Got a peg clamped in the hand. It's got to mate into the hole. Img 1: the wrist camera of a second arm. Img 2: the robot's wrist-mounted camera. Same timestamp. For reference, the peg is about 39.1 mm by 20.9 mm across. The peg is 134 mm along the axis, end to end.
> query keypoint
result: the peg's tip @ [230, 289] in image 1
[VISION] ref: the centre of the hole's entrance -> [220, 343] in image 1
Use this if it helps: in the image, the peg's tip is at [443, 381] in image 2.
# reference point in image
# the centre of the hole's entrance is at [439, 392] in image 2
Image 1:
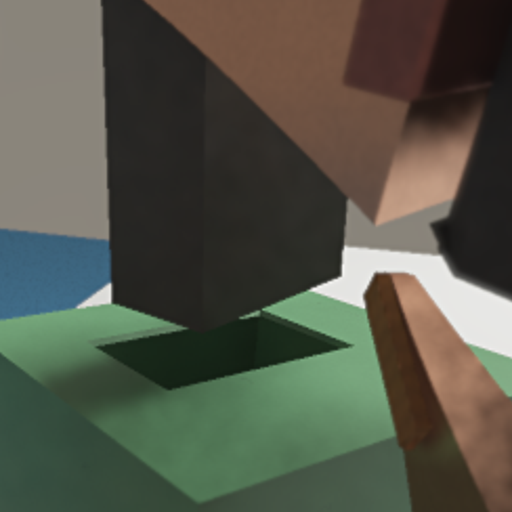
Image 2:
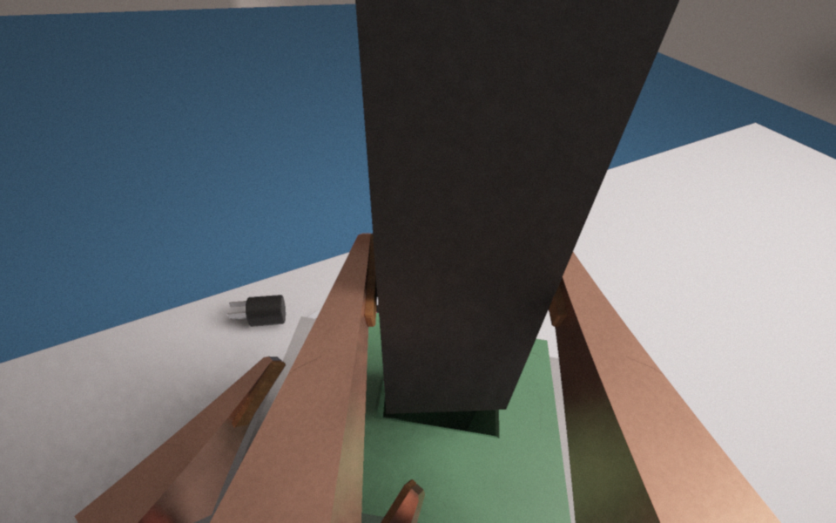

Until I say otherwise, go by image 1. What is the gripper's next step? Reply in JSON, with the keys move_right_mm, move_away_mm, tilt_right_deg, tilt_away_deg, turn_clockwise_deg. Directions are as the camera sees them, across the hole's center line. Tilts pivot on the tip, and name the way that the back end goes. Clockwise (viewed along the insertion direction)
{"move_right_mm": -0.8, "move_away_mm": 0.7, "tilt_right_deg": 3, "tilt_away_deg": 3, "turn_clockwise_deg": 10}

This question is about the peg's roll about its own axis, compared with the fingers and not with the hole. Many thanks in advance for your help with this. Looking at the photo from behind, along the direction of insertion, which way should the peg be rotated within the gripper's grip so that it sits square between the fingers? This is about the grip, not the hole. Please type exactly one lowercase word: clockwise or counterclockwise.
clockwise
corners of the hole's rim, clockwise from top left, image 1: [92, 341], [259, 310], [347, 345], [169, 387]
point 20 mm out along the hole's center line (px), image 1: [230, 238]
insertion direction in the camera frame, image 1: [-0.03, 0.95, 0.32]
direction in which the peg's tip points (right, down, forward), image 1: [0.04, 0.93, 0.36]
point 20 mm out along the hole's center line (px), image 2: [447, 365]
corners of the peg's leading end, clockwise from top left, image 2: [386, 356], [494, 353], [506, 409], [386, 413]
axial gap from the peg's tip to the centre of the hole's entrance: 10.7 mm
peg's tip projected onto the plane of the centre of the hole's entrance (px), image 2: [439, 395]
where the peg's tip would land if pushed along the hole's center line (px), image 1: [225, 345]

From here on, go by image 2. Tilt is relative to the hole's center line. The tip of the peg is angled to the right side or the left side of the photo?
It is angled to the right side.
